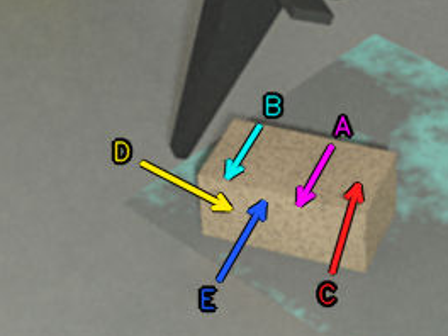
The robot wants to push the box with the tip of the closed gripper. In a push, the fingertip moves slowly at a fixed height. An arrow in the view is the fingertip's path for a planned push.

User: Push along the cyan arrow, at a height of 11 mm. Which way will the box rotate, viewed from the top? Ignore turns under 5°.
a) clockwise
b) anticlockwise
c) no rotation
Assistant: b
